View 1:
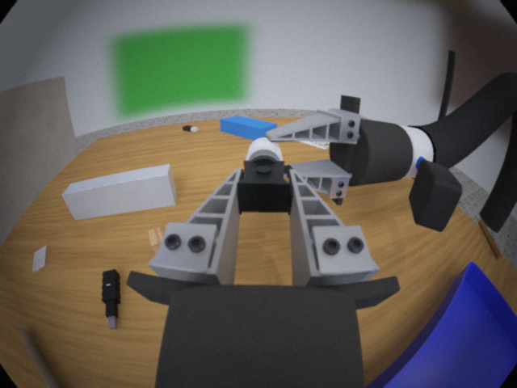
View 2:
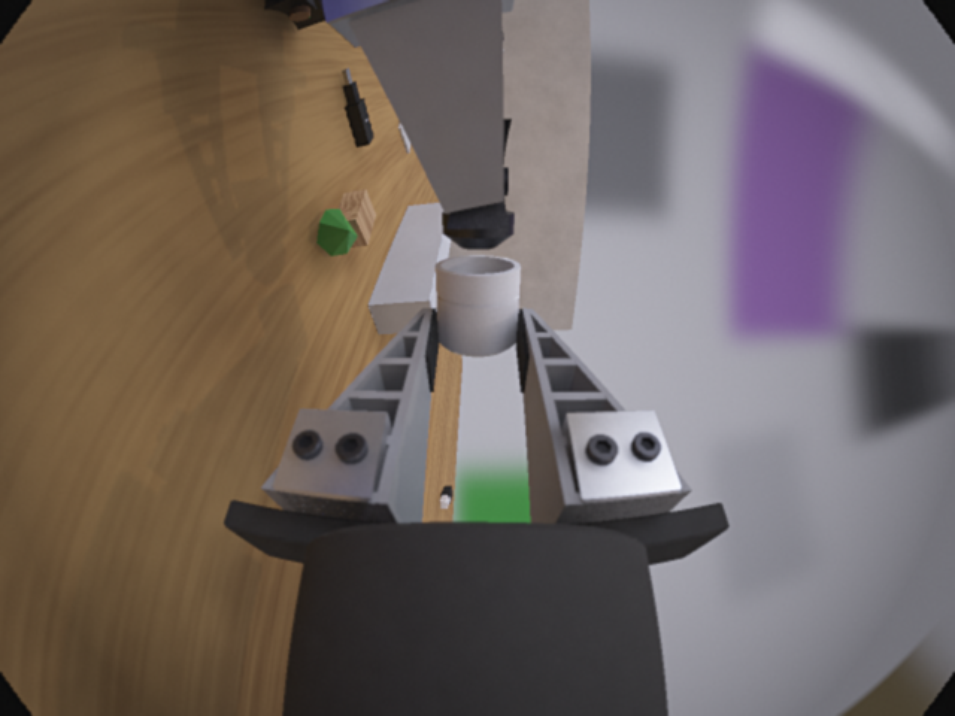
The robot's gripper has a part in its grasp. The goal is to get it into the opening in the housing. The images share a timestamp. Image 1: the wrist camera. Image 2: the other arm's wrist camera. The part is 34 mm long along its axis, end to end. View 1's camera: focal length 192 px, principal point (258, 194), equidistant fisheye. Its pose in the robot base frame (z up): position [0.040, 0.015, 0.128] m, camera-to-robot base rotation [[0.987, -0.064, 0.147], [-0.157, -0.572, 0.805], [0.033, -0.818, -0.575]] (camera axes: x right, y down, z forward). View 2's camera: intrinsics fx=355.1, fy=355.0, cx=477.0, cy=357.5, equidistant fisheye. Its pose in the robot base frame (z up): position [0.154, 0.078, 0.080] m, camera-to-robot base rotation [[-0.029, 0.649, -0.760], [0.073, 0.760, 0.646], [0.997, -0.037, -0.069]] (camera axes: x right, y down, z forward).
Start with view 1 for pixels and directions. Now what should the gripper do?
It's lined up and straight, so slide it straight in.
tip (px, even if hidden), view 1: (264, 168)
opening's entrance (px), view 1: (264, 165)
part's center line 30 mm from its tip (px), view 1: (263, 193)
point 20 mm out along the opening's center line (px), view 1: (263, 179)
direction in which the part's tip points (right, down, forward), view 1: [0.04, -0.51, 0.86]
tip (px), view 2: (478, 246)
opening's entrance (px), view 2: (477, 264)
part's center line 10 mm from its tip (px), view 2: (478, 211)
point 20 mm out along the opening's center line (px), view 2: (478, 194)
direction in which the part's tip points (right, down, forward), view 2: [-0.01, 0.87, 0.49]
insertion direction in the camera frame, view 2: [-0.01, 0.87, 0.49]
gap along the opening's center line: 5.2 mm
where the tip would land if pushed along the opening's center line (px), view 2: (477, 264)
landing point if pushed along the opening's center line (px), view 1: (264, 165)
